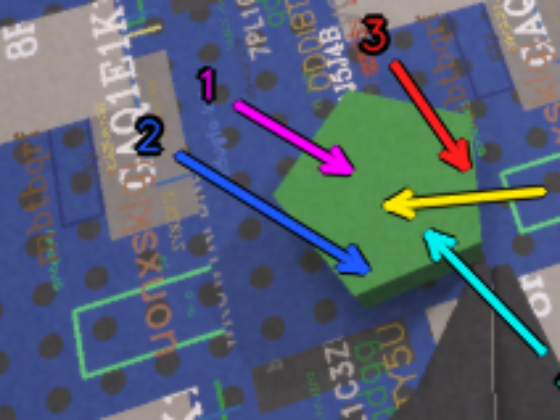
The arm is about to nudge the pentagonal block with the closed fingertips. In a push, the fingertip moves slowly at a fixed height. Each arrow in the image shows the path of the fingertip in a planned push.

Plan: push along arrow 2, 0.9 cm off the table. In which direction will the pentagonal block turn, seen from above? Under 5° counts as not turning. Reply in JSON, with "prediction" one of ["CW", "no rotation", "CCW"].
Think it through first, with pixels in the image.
The push goes from (179, 155) to (364, 269).
In the image, it goes mostly right.
The center of mass is at (390, 196). Projected to the push's height, it's at (391, 200).
The push's line passes below the center of mass.
Pushing right, below the center of mass, turns it counterclockwise.
Answer: {"prediction": "CCW"}
